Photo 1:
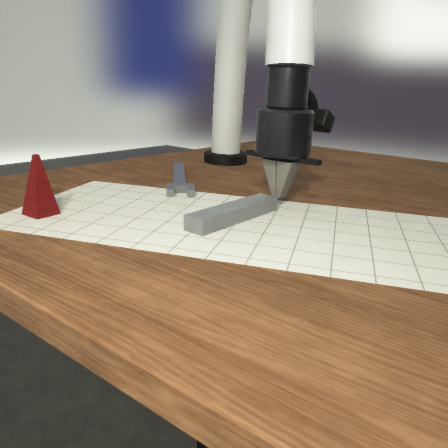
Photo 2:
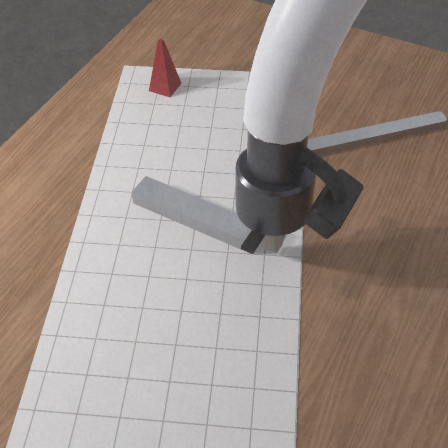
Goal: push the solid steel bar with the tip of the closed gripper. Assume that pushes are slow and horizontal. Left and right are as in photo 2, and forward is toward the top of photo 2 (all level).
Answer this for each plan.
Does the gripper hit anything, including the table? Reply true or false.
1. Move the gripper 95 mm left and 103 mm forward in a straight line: true
